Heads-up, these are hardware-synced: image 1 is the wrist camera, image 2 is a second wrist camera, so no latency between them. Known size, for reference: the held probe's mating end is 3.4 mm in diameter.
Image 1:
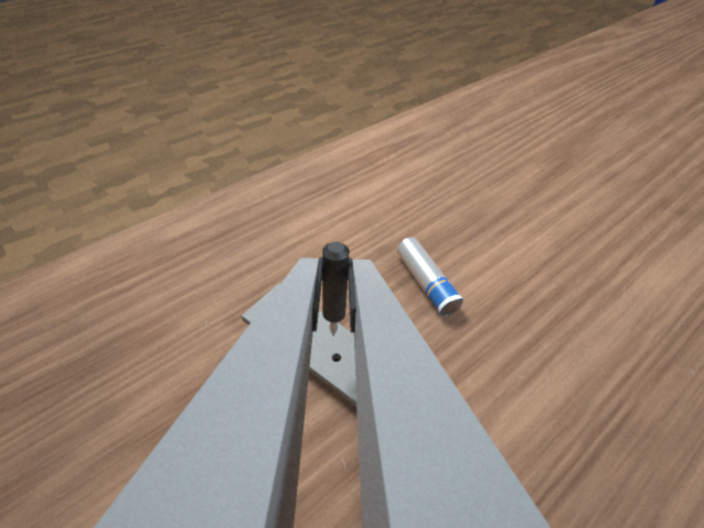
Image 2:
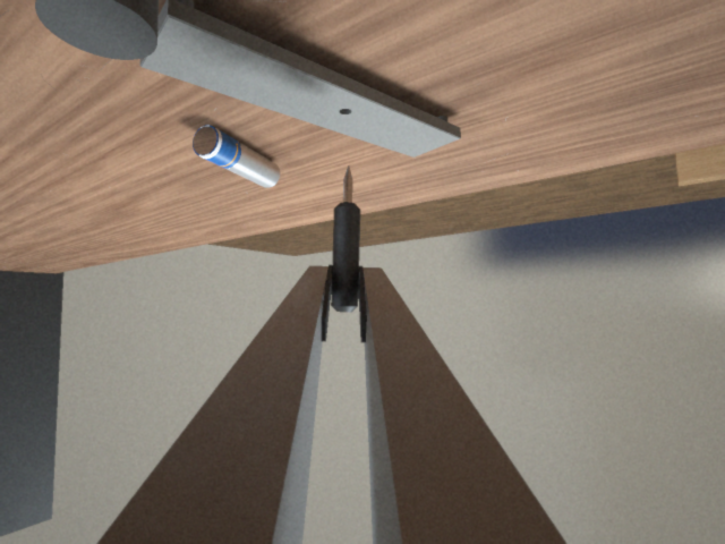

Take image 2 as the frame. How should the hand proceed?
Swing the held probe's back end 3° right and 4° to the near side, pivoting on its tip. Shift the held probe 0.8 mm left and 0.9 mm to the far side. Then push it straight in.
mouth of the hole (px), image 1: (336, 357)
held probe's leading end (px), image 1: (333, 335)
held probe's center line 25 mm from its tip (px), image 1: (334, 298)
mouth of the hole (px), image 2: (345, 111)
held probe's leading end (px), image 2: (348, 165)
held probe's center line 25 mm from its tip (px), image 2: (346, 234)
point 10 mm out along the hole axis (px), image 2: (345, 137)
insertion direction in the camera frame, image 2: [-0.02, -0.99, 0.10]
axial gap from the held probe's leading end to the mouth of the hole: 20.8 mm
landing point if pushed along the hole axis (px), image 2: (347, 110)
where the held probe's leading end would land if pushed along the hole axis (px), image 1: (334, 359)

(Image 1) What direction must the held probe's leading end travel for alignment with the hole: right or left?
right
